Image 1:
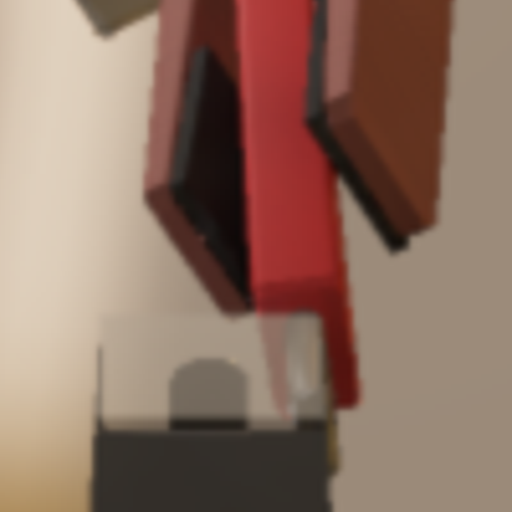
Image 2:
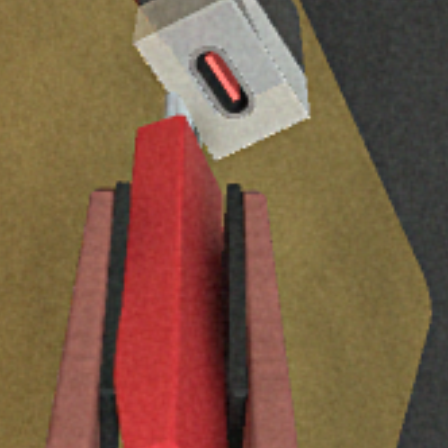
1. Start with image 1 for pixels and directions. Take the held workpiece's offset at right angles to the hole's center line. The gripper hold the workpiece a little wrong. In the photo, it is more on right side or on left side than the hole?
Right side

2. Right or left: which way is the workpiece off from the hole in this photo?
It's off to the right.

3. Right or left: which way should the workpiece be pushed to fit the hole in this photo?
It should be pushed to the left.

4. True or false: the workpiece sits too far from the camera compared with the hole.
True

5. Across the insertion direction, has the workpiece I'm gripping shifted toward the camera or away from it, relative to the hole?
It has shifted away from the camera.

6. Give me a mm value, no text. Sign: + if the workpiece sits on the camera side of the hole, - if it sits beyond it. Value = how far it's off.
-2.2
